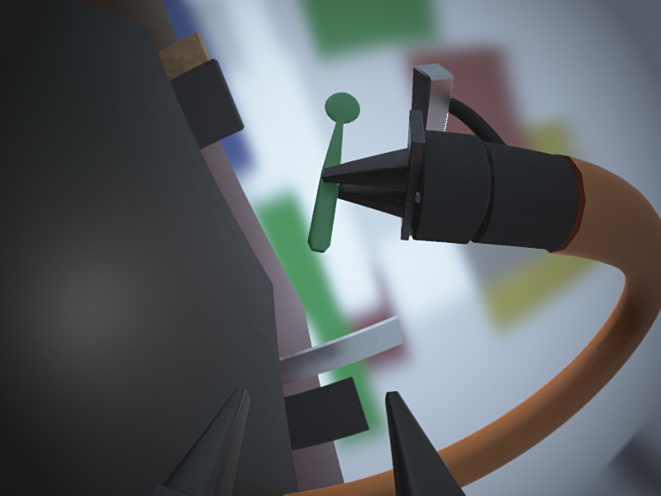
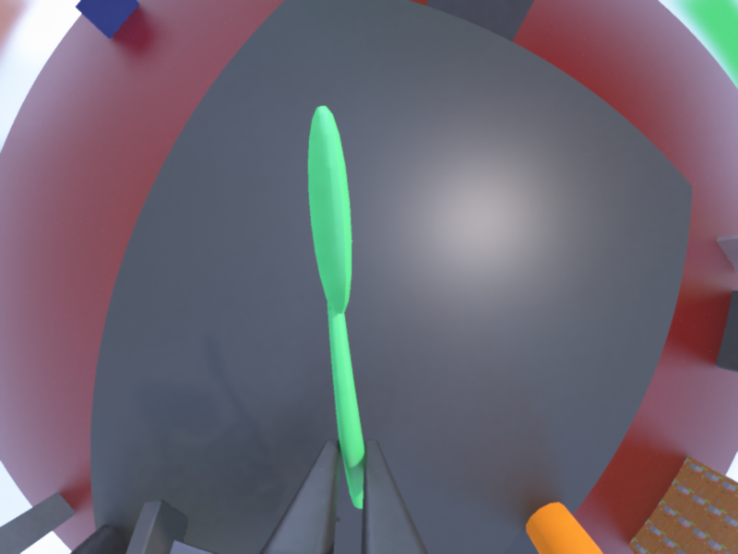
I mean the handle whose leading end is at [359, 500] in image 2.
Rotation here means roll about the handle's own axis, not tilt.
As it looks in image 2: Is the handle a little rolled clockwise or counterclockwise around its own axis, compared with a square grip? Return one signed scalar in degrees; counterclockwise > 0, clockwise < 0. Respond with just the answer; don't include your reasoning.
19

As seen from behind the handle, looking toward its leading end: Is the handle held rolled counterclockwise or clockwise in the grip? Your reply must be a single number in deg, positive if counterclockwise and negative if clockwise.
19

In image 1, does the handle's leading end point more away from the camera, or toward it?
Toward

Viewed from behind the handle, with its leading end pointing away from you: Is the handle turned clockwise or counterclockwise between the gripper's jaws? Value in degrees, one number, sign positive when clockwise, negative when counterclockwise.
-19

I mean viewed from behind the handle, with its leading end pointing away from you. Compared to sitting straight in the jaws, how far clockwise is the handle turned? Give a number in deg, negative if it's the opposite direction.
-19
